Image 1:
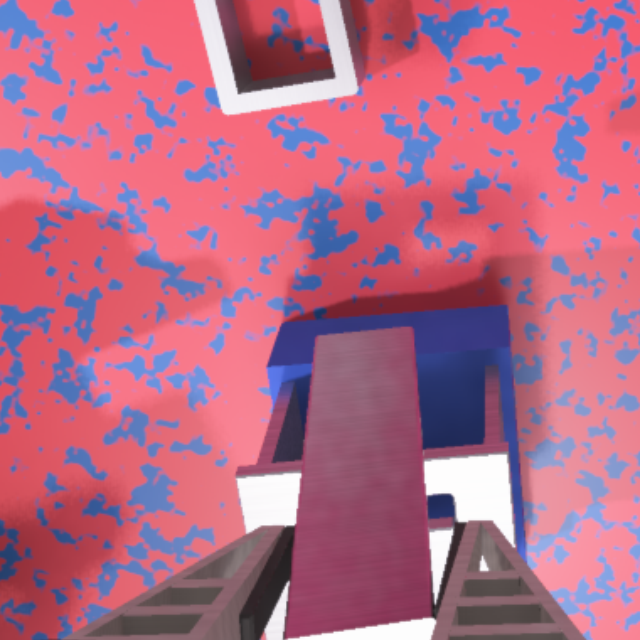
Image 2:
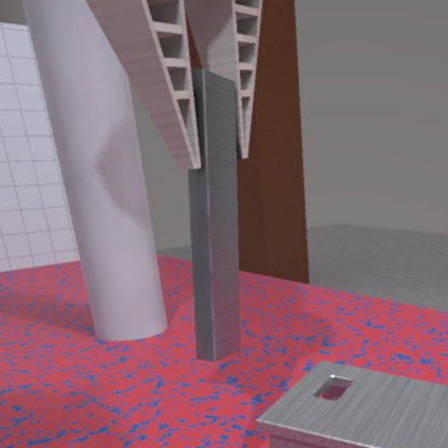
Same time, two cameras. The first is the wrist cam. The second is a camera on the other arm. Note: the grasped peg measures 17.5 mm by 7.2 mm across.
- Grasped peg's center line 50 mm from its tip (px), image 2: (213, 199)
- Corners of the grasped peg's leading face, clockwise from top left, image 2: (195, 359), (223, 347), (241, 350), (214, 361)
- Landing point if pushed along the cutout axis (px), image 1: (368, 336)
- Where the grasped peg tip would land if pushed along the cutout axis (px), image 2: (219, 366)
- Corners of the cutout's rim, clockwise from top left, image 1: (358, 502), (452, 493), (456, 527), (363, 536)
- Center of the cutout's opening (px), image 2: (333, 387)
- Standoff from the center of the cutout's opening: 4.6 mm
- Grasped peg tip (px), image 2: (219, 354)
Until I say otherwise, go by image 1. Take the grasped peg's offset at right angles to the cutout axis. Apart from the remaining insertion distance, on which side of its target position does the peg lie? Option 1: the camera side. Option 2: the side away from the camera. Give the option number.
1
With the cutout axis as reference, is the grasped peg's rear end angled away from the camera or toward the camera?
Toward
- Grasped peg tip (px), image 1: (366, 349)
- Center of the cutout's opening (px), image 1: (407, 515)
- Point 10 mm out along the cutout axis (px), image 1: (404, 548)
